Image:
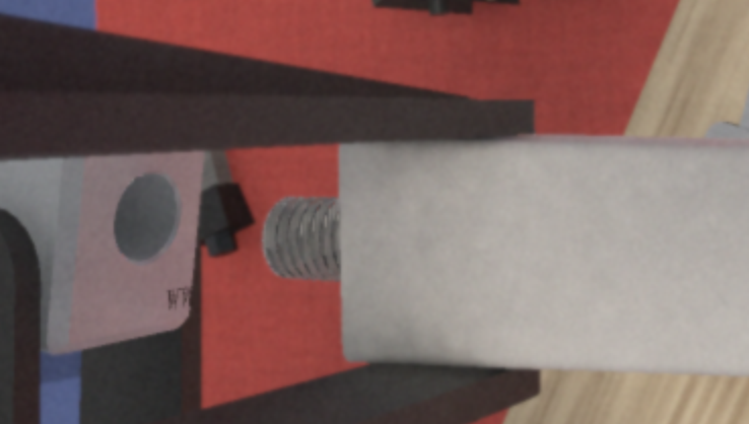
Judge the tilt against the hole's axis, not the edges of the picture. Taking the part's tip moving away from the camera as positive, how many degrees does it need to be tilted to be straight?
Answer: -4°
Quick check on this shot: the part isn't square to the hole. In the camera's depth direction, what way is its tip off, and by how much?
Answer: Away from the camera, 4°
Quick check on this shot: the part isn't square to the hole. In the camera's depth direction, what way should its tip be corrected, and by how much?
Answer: Toward the camera, 4°
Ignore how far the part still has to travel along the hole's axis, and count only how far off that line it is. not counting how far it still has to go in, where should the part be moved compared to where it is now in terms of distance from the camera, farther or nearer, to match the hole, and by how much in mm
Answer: nearer, 9.6 mm
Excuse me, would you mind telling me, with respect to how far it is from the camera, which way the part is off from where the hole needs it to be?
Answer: Too far from the camera
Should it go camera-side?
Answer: Yes.
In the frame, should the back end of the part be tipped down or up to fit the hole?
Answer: down
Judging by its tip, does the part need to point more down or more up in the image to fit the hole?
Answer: up
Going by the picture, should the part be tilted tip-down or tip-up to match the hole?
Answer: tip-up
